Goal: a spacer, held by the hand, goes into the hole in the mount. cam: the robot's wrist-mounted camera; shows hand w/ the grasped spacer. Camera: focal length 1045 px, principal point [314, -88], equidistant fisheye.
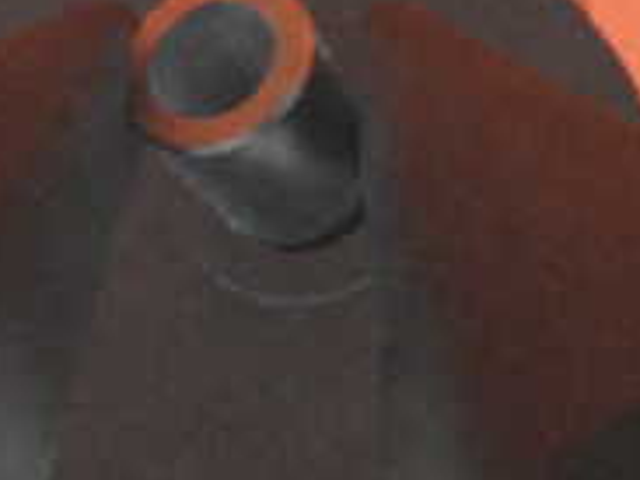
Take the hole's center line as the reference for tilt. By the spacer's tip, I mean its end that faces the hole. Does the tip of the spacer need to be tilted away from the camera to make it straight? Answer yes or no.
yes
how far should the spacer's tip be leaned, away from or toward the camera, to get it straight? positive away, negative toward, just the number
+3°
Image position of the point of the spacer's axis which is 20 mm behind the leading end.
[220, 70]
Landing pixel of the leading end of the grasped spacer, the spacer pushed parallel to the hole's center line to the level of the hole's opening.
[298, 192]
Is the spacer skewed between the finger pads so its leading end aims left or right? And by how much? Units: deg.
right, 17°
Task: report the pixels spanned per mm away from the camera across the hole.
8.1
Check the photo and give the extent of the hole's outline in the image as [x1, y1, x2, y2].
[216, 102, 380, 251]
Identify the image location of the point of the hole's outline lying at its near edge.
[315, 249]
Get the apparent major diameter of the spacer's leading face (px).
174 px
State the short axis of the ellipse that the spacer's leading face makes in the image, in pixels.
149 px
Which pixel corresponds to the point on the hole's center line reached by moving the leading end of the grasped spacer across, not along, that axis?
[291, 144]
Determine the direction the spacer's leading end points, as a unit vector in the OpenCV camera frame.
[0.30, 0.60, 0.74]
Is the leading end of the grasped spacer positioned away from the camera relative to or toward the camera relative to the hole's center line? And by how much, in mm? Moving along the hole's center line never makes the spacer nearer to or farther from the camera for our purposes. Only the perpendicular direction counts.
toward, 2.1 mm
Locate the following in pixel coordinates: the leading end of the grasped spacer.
[291, 162]
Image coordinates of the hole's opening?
[298, 174]
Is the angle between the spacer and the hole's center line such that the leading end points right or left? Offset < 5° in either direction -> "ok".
right
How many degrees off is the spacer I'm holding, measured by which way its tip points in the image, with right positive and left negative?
12°
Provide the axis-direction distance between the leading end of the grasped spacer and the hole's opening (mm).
7.9 mm
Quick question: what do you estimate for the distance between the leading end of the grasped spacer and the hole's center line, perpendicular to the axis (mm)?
2.2 mm
